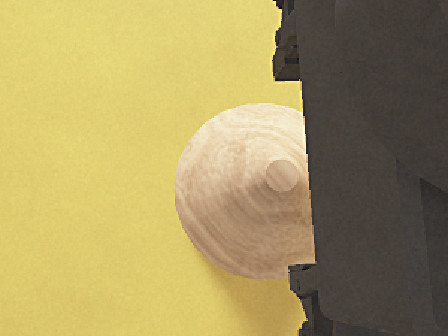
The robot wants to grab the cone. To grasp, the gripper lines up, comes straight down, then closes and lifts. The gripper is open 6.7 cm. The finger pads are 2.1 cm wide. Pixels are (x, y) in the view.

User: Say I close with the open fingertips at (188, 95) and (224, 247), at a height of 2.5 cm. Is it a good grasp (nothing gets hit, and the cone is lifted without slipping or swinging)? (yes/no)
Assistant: no
